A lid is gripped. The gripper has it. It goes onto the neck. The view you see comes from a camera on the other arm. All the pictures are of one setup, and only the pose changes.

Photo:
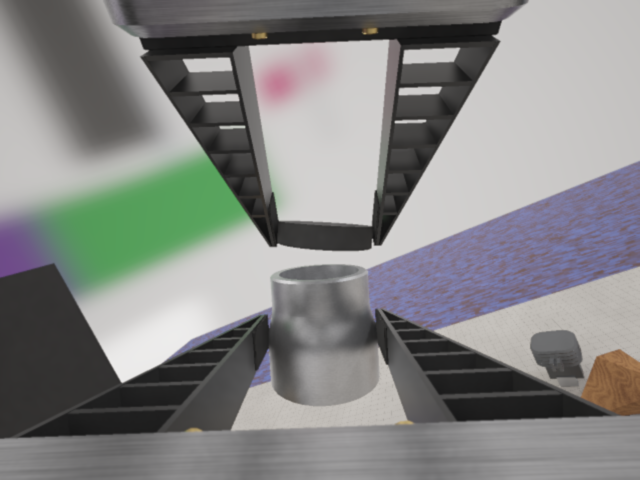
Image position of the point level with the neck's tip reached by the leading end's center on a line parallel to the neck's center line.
(325, 263)
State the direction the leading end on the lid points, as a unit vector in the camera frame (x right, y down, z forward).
[-0.06, 0.99, 0.09]
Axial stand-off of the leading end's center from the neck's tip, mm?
10.1 mm

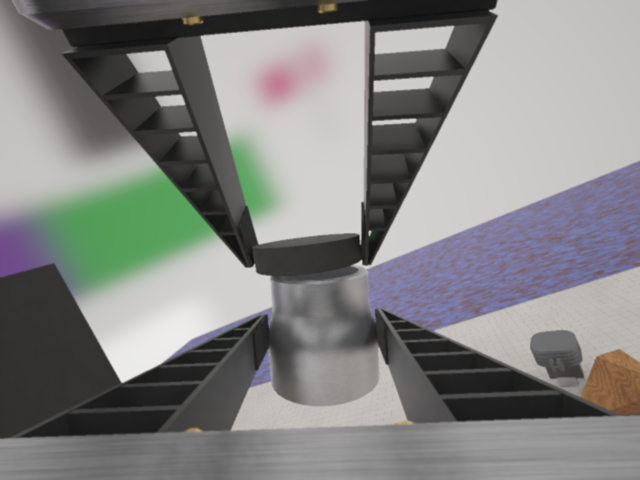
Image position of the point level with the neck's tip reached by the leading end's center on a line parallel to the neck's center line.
(309, 270)
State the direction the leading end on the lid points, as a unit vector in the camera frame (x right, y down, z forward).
[0.12, 0.99, 0.08]
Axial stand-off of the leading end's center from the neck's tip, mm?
3.0 mm

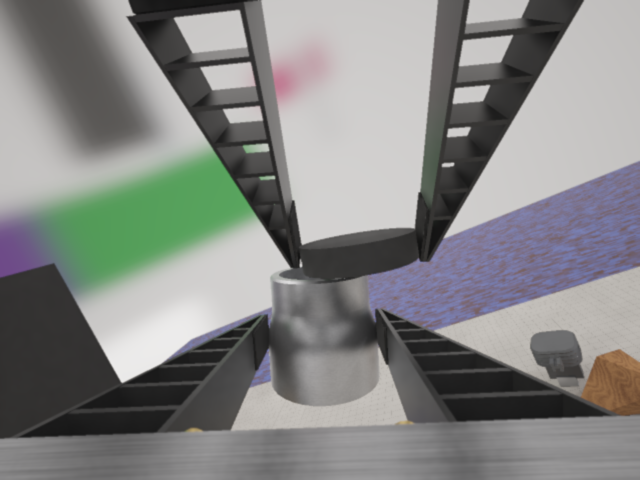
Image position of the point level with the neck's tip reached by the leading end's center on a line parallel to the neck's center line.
(360, 271)
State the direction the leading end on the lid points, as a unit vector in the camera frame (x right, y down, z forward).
[0.16, 0.98, 0.09]
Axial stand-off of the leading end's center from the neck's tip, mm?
3.8 mm

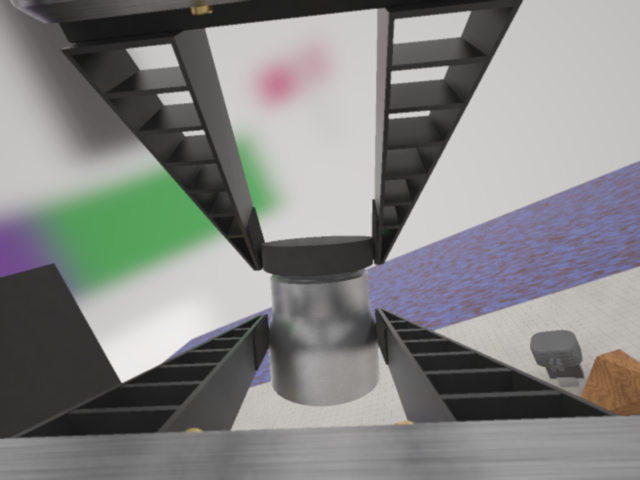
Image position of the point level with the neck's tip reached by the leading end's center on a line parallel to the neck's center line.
(318, 271)
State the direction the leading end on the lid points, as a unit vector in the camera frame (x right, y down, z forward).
[0.06, 1.00, 0.08]
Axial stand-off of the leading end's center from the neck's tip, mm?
3.0 mm

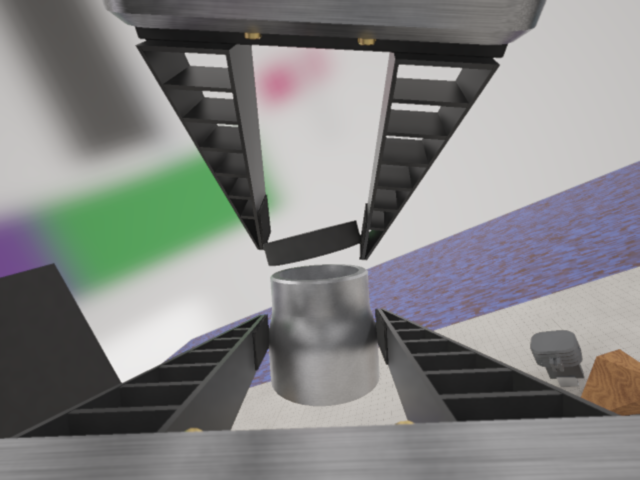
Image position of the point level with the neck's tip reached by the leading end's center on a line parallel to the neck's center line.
(315, 264)
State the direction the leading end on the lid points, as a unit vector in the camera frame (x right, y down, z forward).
[0.25, 0.97, 0.04]
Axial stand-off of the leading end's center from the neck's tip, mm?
6.3 mm

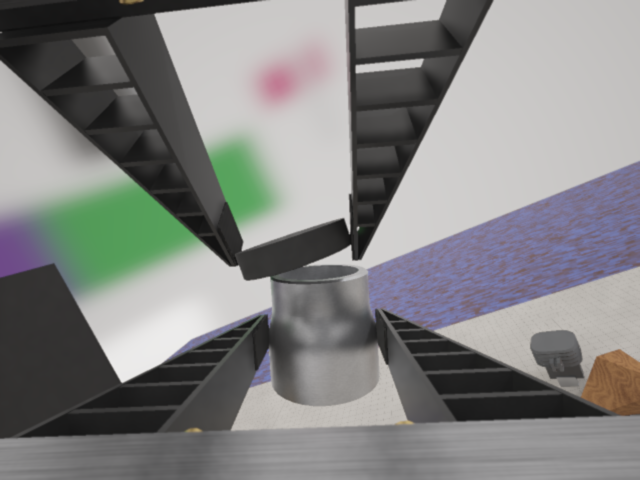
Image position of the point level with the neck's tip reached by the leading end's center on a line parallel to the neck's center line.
(299, 274)
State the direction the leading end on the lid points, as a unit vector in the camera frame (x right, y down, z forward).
[0.31, 0.95, 0.07]
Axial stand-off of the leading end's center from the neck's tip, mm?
6.8 mm

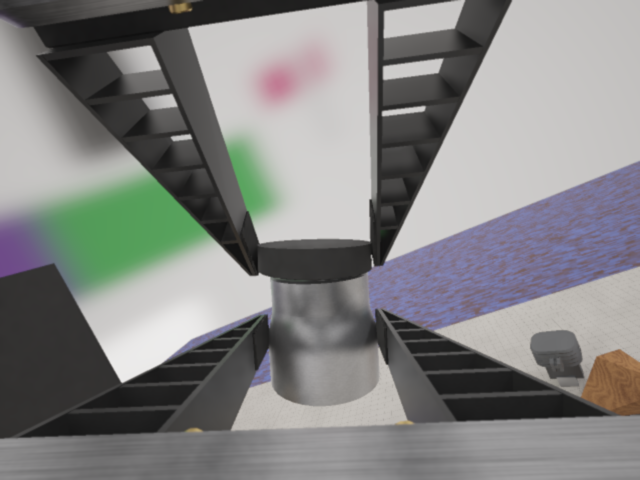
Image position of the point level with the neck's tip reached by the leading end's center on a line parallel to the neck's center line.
(315, 273)
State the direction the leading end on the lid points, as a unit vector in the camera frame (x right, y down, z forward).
[0.02, 1.00, 0.08]
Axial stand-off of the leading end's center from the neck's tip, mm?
2.1 mm

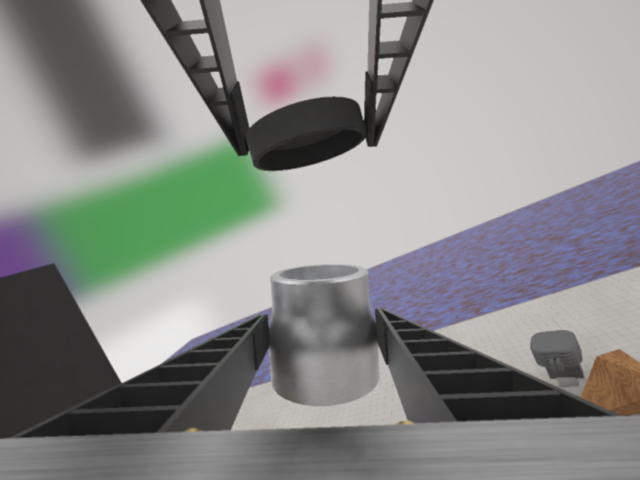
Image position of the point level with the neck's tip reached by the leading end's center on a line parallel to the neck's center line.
(318, 273)
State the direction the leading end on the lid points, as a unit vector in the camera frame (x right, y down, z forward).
[0.26, 0.97, 0.01]
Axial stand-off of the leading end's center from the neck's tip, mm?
55.3 mm
